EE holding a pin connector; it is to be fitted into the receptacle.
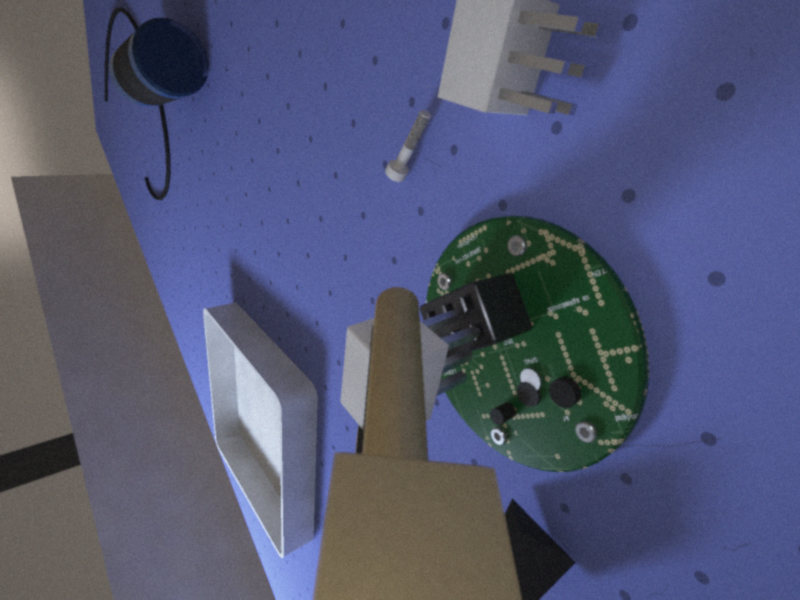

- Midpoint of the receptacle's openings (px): (453, 323)
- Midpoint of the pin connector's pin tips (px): (459, 346)
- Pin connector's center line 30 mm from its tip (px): (371, 383)
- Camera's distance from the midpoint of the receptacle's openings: 12.9 cm
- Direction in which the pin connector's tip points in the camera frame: [0.78, -0.24, 0.57]
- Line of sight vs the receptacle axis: 48°

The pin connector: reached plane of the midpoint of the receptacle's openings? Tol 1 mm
Yes
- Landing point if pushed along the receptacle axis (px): (461, 345)
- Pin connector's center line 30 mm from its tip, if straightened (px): (372, 378)

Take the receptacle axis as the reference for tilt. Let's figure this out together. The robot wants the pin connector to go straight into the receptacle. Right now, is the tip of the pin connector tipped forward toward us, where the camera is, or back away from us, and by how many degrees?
Forward toward us, 2 degrees.

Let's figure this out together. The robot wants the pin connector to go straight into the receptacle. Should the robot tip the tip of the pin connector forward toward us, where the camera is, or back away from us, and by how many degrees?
Back away from us, 2 degrees.

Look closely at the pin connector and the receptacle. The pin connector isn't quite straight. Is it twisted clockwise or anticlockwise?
anticlockwise

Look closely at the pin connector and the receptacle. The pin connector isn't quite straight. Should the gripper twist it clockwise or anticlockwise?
clockwise
